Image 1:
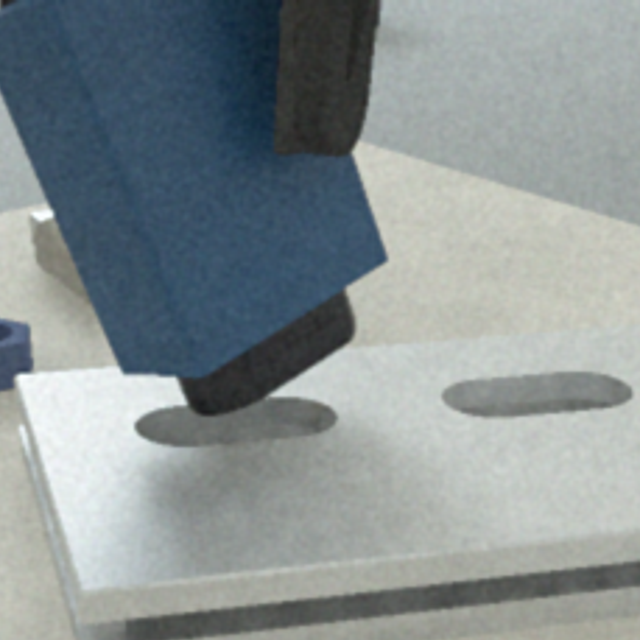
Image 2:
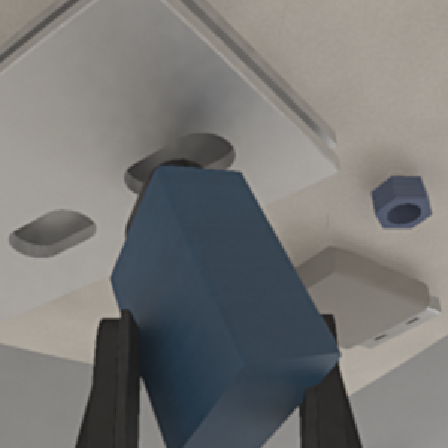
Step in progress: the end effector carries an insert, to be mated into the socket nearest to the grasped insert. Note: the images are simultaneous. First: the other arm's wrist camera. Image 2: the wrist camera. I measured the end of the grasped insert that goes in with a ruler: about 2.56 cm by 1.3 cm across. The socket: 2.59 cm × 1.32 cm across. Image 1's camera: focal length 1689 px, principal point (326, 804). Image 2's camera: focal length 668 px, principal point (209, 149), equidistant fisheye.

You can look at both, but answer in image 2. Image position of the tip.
(162, 203)
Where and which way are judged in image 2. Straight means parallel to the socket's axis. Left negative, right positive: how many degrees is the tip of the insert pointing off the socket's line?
-19°
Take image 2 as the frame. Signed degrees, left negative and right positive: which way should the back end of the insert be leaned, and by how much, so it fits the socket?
-19°
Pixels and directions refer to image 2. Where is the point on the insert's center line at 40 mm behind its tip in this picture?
(232, 368)
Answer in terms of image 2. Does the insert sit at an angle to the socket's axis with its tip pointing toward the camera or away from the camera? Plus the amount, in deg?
Away, 8°
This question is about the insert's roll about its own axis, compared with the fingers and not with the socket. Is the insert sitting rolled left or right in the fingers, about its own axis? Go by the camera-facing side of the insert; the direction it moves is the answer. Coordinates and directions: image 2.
Right
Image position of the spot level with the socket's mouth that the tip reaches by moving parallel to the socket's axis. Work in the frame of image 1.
(276, 411)
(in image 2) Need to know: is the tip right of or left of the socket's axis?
Left
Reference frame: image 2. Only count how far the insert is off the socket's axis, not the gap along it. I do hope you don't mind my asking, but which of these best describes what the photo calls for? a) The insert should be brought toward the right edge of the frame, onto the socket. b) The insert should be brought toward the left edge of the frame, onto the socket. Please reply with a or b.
a
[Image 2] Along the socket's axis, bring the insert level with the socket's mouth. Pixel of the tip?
(164, 183)
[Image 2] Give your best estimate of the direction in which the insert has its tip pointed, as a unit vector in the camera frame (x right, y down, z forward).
[-0.33, -0.64, 0.69]
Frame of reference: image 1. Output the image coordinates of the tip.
(276, 370)
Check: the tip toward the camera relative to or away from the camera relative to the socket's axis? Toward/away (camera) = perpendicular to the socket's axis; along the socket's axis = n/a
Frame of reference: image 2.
Away
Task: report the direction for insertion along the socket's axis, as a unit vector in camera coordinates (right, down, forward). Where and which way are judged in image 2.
[0.01, -0.75, 0.66]
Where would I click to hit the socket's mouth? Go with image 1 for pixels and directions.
(236, 421)
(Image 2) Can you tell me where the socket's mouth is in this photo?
(178, 168)
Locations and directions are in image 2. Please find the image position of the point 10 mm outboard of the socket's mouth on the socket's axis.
(176, 207)
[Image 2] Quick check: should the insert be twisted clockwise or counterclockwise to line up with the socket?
clockwise
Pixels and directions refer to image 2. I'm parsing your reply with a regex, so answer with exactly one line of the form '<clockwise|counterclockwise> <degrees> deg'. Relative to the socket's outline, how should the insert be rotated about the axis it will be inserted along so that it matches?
clockwise 27 deg
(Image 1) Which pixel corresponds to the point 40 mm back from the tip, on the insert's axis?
(151, 45)
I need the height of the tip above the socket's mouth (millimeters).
5.4 mm
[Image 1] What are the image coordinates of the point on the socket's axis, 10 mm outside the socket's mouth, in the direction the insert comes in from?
(235, 343)
